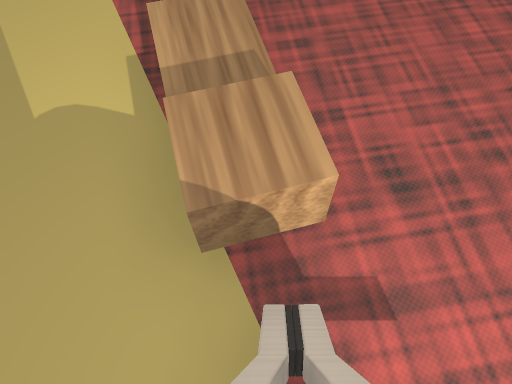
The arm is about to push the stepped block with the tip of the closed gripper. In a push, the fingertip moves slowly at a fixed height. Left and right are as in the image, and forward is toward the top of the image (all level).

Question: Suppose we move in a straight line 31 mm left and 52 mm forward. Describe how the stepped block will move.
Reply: It slides, and turns clockwise by about 10° (seen from above).
